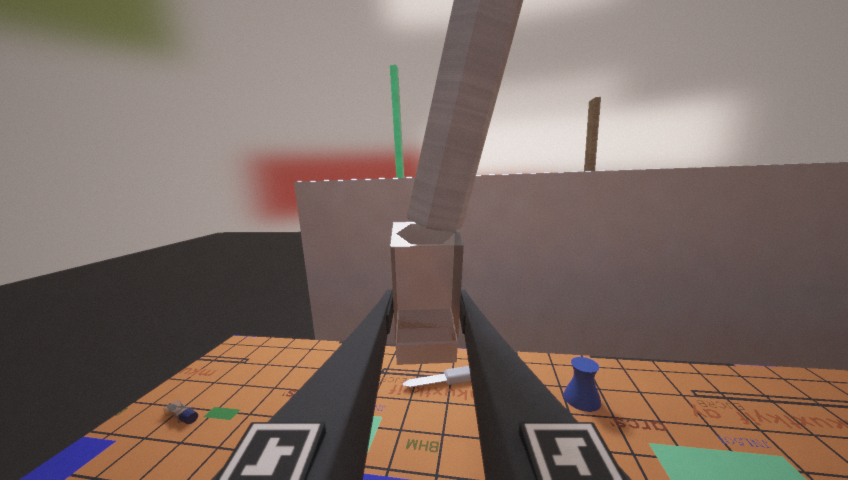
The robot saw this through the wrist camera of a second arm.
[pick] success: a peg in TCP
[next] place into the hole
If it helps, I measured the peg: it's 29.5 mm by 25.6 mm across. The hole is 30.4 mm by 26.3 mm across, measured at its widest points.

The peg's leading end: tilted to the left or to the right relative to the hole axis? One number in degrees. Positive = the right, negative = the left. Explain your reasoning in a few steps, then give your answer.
Leading end at (434, 224)
50 mm back along its center line: (459, 120)
If it were straight, that would be at (436, 117)
The difference has a component of 24.5 px to the right
At about 2.24 px/mm, that's 24.5 / 2.24 = 10.9 mm
Its tail end leans asin(10.9 / 50) = 13° that way, so its leading end points to the left
Answer: -13
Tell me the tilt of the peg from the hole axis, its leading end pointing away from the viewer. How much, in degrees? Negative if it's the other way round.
-9
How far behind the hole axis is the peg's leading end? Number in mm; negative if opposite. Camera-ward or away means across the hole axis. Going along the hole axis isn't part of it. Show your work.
Leading end at (434, 224), hole at (425, 232)
Gap along the axis ≈ 4.2 mm
Pushed straight in, it lands at (434, 231)
Its miss has a component of 1.1 px away from the viewer
Scale that way ≈ 0.79 px/mm
Offset = 1.1 / 0.79 = 1.4 mm
Answer: 1.4
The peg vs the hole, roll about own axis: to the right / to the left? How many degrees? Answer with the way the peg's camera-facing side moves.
8° right
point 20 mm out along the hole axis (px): (425, 194)
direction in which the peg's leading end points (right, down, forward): [-0.23, 0.93, 0.28]
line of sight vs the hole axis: 66°
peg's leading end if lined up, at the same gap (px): (425, 225)
